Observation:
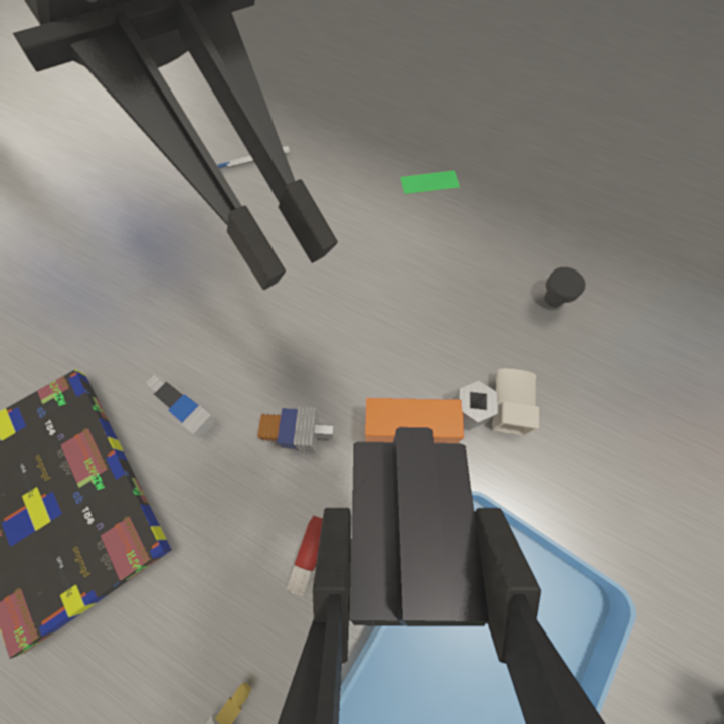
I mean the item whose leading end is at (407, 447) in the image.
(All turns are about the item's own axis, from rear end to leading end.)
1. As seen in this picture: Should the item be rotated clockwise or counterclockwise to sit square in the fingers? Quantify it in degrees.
2° counterclockwise
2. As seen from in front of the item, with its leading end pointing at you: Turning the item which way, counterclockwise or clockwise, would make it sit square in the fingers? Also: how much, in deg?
2° clockwise
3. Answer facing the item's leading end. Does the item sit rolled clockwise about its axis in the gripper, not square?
No
